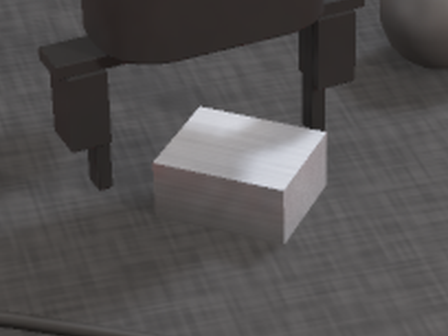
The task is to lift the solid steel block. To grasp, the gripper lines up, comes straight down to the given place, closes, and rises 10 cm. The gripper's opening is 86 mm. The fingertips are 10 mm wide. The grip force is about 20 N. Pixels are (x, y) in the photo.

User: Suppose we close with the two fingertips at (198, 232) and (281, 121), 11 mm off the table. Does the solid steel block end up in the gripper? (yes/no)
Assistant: yes
